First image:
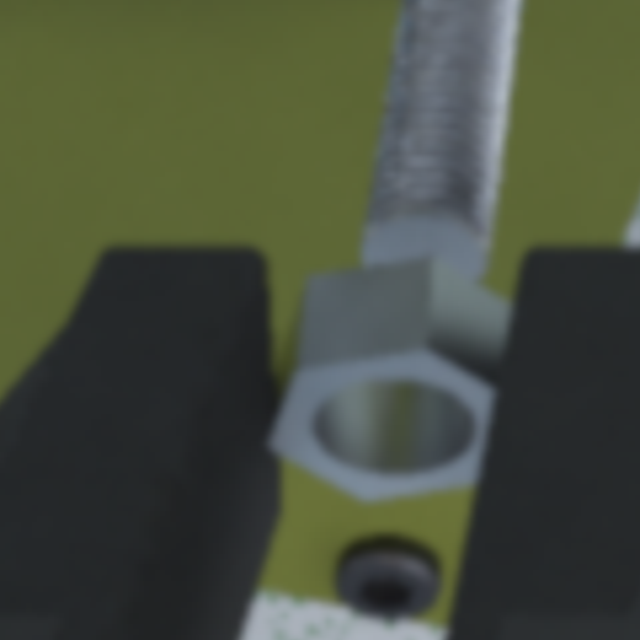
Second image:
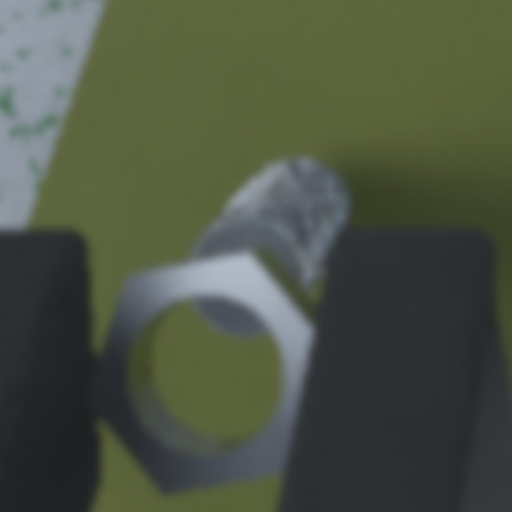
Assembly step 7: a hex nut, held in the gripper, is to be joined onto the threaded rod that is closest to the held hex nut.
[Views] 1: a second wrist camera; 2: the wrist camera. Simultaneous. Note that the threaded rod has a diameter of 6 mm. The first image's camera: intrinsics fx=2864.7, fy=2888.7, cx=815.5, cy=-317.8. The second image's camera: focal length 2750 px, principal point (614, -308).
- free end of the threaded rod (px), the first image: (424, 258)
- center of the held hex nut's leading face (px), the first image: (402, 328)
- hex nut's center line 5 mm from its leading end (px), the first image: (395, 425)
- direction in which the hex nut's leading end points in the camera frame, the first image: [-0.05, -0.65, 0.76]
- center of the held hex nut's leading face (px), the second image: (227, 359)
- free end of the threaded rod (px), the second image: (246, 277)
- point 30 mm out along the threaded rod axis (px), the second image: (138, 415)
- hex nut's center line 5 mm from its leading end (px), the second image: (206, 374)
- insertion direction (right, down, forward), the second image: [0.00, 0.04, 1.00]
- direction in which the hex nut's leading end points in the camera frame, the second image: [0.05, 0.12, 0.99]
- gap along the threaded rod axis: 6.4 mm
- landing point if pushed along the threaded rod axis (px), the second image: (246, 333)
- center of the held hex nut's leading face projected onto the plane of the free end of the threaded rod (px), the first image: (418, 218)

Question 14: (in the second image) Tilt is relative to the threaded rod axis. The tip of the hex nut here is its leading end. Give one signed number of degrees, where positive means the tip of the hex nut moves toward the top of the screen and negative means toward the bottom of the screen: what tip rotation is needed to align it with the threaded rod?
4

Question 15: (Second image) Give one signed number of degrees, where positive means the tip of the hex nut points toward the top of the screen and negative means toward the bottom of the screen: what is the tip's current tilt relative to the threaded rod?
-4

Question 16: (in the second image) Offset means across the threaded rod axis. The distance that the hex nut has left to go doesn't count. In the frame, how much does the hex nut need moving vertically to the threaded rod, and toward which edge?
2.7 mm, toward the top edge

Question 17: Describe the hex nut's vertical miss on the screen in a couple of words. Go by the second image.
Too far down

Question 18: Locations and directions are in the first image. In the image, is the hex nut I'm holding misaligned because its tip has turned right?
No

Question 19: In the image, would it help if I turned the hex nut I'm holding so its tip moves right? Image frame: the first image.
Yes
